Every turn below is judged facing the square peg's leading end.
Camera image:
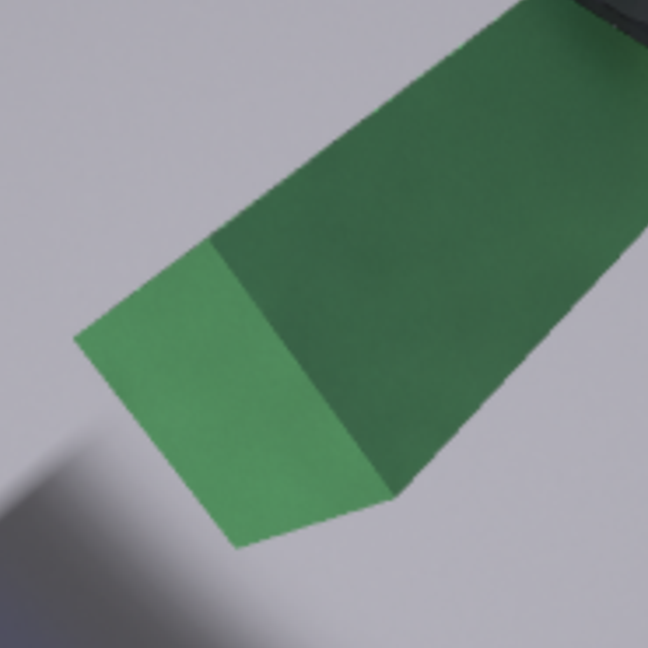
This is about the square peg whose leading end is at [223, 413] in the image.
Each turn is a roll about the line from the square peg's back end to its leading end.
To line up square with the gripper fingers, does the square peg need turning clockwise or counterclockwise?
counterclockwise
